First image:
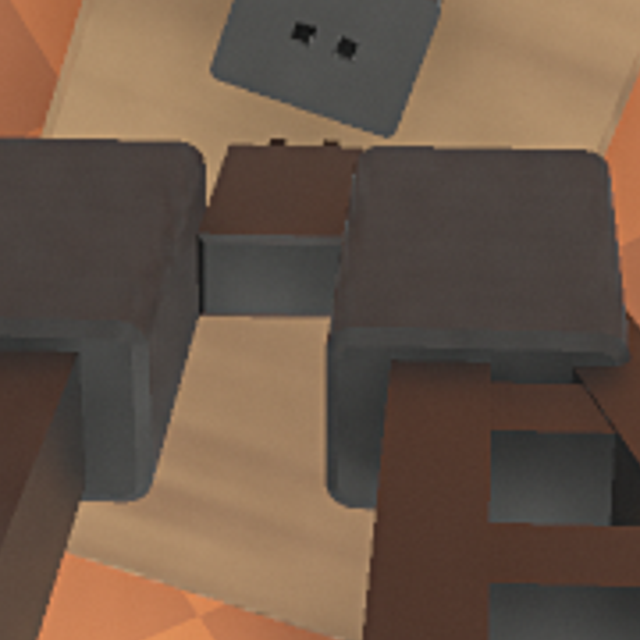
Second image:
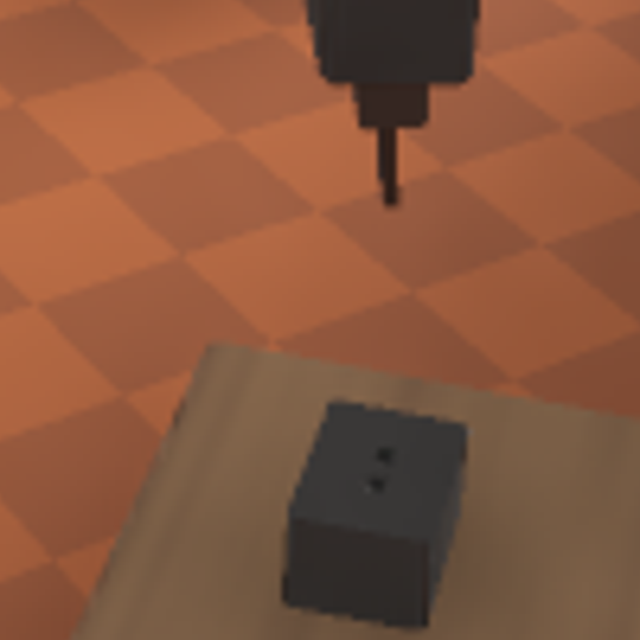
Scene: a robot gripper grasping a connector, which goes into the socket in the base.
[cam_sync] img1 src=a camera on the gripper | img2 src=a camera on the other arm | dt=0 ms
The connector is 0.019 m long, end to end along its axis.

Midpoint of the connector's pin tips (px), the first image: (305, 146)
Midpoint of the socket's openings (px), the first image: (324, 41)
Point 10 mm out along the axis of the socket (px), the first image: (311, 103)
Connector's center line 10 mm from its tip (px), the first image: (289, 211)
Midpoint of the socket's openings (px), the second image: (380, 468)
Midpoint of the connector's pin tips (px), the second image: (387, 190)
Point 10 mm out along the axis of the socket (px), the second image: (393, 326)
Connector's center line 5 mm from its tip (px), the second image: (386, 110)
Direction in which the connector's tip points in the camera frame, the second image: [-0.02, 0.84, 0.54]
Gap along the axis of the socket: 18.7 mm
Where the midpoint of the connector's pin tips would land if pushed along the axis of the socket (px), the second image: (363, 465)
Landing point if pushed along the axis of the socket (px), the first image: (331, 25)
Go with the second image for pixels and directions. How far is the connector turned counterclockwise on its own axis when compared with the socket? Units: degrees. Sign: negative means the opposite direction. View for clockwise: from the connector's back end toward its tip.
+19
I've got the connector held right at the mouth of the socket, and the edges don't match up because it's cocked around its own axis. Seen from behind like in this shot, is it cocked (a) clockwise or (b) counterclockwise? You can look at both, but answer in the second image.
b
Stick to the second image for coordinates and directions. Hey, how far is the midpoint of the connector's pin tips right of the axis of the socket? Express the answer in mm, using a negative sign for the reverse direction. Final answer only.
-1.0
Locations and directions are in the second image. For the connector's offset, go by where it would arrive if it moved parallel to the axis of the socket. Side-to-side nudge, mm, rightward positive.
1.0 mm
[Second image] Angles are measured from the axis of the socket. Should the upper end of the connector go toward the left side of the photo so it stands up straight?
No
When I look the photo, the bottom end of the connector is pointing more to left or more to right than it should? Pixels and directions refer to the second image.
right
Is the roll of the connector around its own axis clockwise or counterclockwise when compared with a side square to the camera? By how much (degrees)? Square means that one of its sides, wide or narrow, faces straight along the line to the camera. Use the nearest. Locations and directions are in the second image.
Hard to tell from this view: probably between 18° clockwise and 22° counterclockwise. I'd look again from closer, or from another side.
